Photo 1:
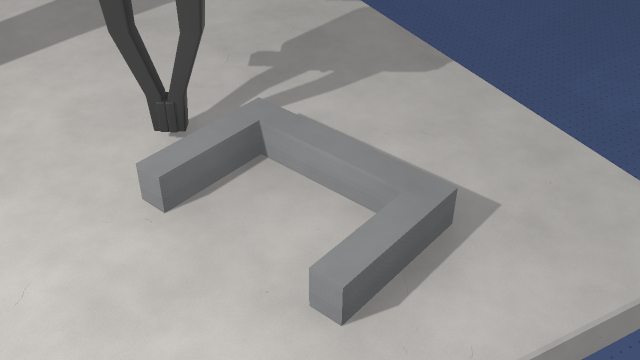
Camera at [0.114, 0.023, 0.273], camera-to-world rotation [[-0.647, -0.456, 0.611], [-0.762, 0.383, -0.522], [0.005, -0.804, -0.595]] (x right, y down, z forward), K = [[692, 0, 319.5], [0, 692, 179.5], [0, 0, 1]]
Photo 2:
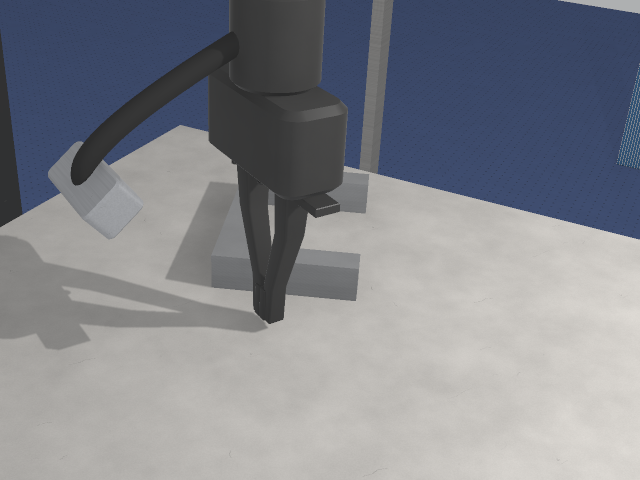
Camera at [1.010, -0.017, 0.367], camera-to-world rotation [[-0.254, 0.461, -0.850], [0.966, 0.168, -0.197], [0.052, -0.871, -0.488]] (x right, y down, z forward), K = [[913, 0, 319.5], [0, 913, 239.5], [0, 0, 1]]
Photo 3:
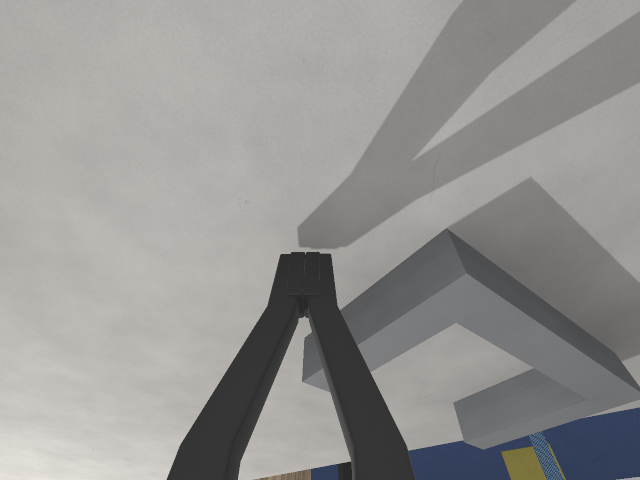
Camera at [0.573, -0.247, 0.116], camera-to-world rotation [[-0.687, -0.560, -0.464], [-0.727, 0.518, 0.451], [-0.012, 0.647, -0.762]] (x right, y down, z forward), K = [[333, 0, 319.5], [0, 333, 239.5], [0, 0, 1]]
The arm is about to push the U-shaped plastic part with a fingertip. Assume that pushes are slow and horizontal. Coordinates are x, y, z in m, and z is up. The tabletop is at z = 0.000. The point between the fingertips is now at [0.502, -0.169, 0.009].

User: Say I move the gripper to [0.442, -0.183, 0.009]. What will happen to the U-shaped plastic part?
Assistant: It slides along with almost no turn.

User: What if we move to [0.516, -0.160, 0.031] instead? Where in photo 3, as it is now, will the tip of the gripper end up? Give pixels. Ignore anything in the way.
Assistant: [262, 294]
